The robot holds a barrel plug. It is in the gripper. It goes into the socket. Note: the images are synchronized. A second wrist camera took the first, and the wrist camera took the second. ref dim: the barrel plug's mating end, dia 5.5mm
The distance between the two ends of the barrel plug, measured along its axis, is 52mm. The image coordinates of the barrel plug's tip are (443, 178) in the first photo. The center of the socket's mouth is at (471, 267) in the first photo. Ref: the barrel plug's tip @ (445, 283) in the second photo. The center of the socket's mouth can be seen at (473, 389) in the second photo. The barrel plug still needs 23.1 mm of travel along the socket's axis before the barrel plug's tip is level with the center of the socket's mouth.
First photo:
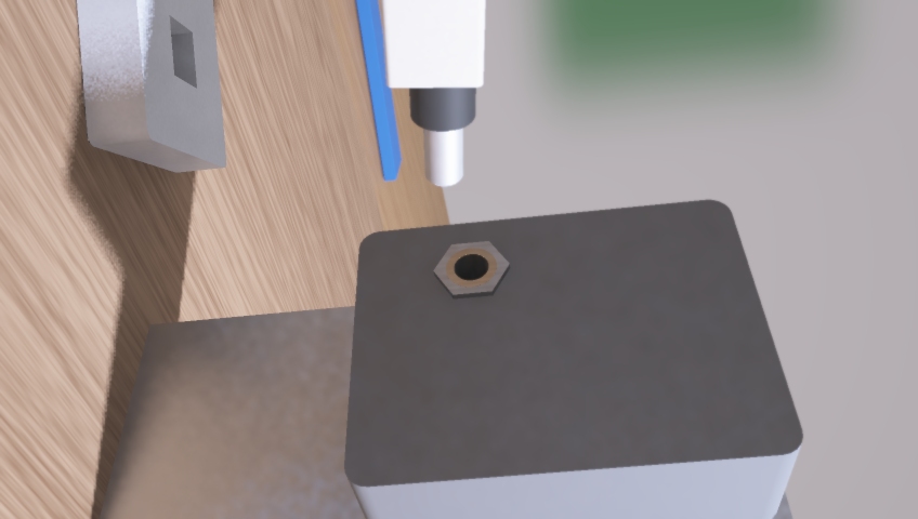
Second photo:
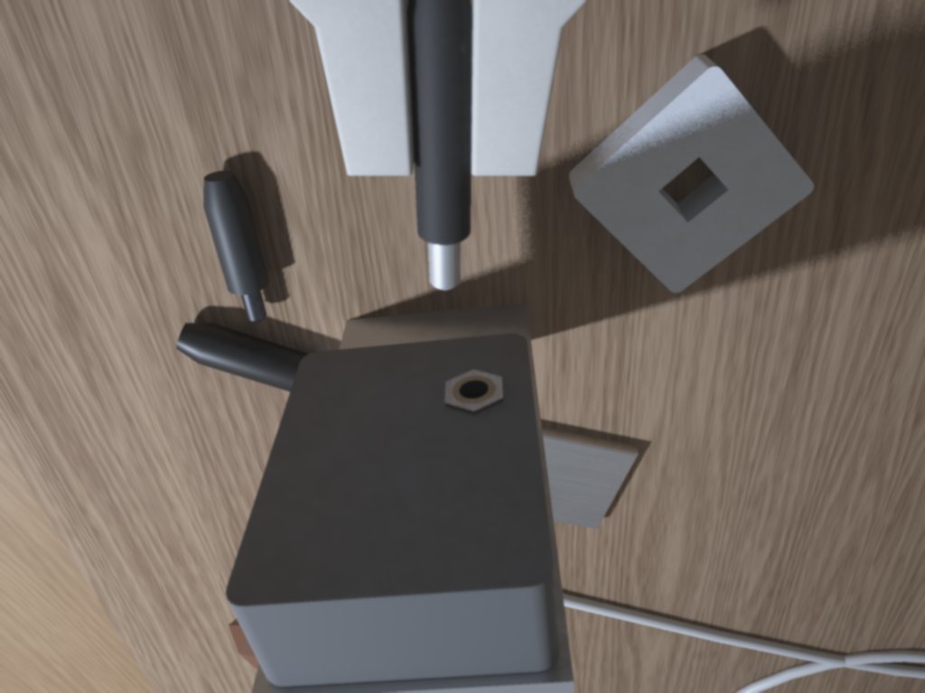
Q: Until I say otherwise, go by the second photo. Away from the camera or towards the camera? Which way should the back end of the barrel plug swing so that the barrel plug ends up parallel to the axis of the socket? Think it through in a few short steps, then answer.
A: If it were straight, the barrel plug would be seen about 60° from end-on
It's seen about 53° from end-on
Its back end leans 60 - 53 = 7° towards the camera, so its leading end points away from the camera
=> away
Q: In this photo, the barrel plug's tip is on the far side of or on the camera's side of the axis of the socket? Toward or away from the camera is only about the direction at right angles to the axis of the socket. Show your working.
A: The second photo: leading end at (445, 283), socket at (473, 389)
The first photo: leading end at (443, 178), socket at (471, 267)
Let g be the gap along the axis, d the offset away from the second photo's camera, and s the offset to the right in the second photo
s ≈ -2.4 mm
In the second photo it looks 19.3 mm out along the axis: 0.78 g + 0.62 d + 0.01 s = 19.3
In the first photo it looks -1.9 mm across the axis (right is positive): -1.0 d - 0.01 s = -1.9
Solving: g = 23.2 mm, d = 1.9 mm
=> far side
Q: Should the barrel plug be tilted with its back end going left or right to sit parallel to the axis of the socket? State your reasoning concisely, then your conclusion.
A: Leading end at (445, 283)
30 mm back along its center line: (442, 121)
If it were straight, that would be at (419, 114)
The difference has a component of 21.2 px right
At about 6.62 px/mm, that's 21.2 / 6.62 = 3.2 mm
Its back end leans asin(3.2 / 30) = 6° that way, so its leading end points left
=> left
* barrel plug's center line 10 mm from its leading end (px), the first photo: (443, 119)
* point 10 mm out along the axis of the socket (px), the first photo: (464, 226)
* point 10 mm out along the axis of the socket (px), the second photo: (467, 347)
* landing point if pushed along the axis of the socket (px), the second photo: (460, 385)
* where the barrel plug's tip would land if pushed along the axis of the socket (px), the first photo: (461, 279)
